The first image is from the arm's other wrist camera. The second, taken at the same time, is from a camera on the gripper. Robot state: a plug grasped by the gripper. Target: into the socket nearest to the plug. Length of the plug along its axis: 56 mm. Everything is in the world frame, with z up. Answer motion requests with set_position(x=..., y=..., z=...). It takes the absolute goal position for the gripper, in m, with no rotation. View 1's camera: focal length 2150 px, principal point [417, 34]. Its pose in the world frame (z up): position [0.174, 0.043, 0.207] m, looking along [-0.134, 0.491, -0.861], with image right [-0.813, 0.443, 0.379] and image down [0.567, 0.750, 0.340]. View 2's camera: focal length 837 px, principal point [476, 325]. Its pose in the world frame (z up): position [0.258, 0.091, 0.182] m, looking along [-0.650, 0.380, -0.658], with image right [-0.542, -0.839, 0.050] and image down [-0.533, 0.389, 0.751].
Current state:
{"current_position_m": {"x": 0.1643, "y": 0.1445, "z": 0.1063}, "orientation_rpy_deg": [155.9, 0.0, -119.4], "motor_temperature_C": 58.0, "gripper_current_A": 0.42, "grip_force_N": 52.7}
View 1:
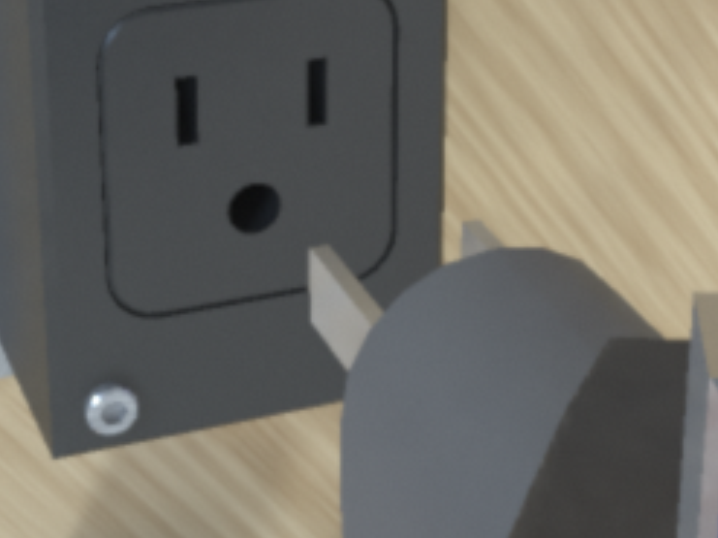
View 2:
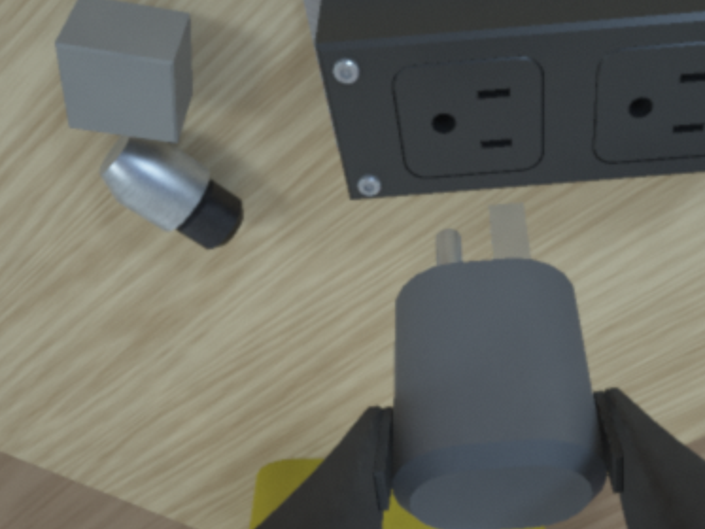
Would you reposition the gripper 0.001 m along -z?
set_position(x=0.1643, y=0.1445, z=0.1053)
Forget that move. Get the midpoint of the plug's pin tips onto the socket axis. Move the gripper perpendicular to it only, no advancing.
set_position(x=0.1643, y=0.1445, z=0.1063)
